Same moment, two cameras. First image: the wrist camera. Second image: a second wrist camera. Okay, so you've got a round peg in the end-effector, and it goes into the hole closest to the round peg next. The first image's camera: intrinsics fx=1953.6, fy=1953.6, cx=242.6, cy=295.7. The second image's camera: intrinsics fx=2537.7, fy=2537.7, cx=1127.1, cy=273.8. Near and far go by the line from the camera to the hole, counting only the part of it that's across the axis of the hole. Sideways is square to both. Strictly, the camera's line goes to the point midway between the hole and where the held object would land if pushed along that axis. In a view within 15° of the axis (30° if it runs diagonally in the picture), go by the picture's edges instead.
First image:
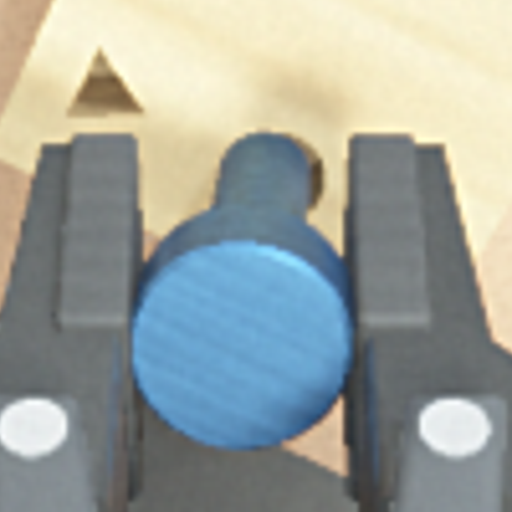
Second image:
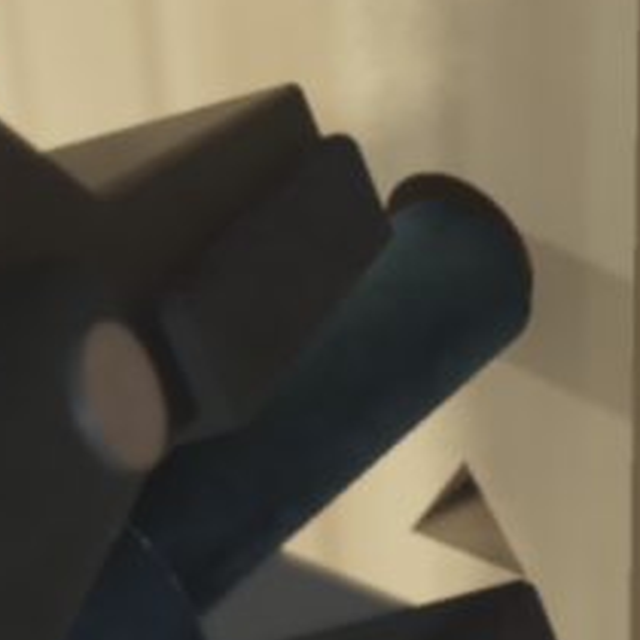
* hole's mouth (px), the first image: (277, 178)
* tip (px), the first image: (264, 175)
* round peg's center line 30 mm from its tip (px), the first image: (244, 312)
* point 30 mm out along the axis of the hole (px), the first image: (258, 302)
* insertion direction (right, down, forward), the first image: [0.07, -0.37, 0.93]
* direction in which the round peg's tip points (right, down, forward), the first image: [0.06, -0.40, 0.91]
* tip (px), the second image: (458, 276)
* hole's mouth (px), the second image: (457, 251)
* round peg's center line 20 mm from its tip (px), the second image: (186, 500)
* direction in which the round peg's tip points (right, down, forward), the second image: [0.36, -0.47, 0.81]
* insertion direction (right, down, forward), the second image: [0.39, -0.48, 0.79]
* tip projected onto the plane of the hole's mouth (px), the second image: (461, 273)
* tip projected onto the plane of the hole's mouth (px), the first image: (264, 174)
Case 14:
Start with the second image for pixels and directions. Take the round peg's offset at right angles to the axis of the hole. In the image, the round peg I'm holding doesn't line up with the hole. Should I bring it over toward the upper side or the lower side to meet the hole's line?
upper
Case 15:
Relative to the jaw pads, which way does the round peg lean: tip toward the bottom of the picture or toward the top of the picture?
up
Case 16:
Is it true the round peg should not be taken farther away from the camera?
Yes
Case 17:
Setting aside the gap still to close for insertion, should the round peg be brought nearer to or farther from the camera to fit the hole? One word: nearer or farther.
nearer
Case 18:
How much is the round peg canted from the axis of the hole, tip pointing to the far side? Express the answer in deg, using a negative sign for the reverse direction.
2
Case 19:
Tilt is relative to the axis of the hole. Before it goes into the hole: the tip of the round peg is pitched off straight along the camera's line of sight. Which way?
Away from the lens
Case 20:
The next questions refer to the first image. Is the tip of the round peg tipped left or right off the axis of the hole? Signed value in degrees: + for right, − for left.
-1
